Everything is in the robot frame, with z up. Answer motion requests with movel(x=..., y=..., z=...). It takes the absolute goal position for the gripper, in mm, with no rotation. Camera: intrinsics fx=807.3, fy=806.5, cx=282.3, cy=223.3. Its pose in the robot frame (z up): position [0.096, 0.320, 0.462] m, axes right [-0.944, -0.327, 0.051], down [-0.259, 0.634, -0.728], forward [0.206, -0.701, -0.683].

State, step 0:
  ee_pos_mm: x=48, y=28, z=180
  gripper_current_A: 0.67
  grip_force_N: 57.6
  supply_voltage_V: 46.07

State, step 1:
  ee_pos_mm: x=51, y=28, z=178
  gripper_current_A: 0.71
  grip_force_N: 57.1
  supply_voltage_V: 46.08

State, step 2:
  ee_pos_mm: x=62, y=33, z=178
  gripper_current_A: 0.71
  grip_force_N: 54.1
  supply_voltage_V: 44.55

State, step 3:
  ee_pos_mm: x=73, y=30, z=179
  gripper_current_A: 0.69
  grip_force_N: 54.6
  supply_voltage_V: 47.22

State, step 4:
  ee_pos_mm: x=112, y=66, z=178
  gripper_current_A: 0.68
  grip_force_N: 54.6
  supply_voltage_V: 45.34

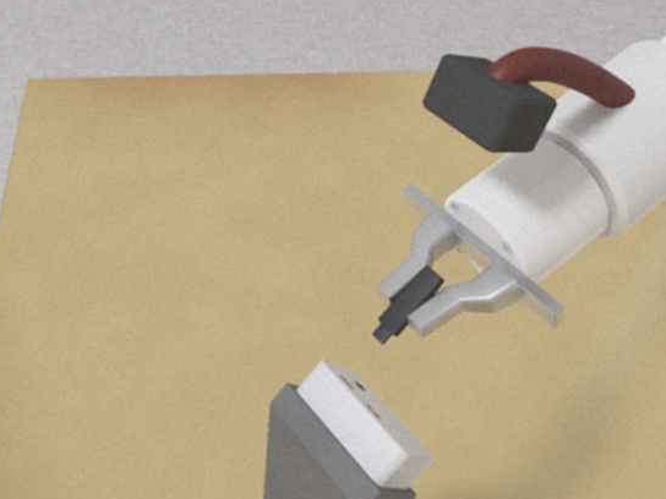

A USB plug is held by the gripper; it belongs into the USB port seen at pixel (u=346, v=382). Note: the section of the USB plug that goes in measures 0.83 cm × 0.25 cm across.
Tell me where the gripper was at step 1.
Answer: x=51, y=28, z=178

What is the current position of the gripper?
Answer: x=112, y=66, z=178

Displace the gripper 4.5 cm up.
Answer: movel(x=112, y=66, z=223)
